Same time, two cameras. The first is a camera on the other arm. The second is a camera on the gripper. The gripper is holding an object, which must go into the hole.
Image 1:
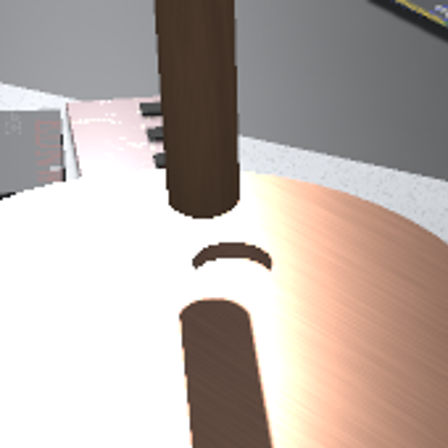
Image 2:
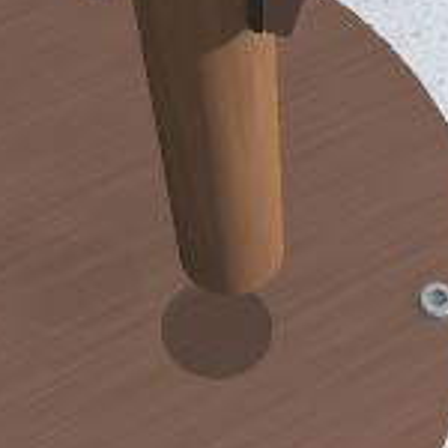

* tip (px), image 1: (203, 200)
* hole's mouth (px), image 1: (232, 262)
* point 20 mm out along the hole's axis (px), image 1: (232, 173)
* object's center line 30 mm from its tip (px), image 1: (197, 59)
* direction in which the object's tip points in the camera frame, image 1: [0.01, 0.67, 0.74]
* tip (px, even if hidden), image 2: (231, 252)
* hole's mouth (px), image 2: (216, 328)
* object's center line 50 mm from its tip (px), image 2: (204, 3)
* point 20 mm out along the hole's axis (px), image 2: (214, 263)
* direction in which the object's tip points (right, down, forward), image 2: [-0.06, 0.43, 0.90]
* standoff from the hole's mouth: 13.3 mm
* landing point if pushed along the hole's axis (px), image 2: (231, 296)
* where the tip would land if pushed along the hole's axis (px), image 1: (204, 259)

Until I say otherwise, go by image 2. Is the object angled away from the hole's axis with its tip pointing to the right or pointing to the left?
right

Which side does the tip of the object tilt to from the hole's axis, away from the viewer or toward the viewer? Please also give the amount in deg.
toward, 2.4°

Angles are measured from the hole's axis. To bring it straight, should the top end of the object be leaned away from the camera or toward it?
Lean it 2.4 degrees toward the camera.

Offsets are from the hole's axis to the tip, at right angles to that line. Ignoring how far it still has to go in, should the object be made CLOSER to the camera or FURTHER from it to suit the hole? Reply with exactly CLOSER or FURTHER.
CLOSER

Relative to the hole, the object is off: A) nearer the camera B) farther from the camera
B
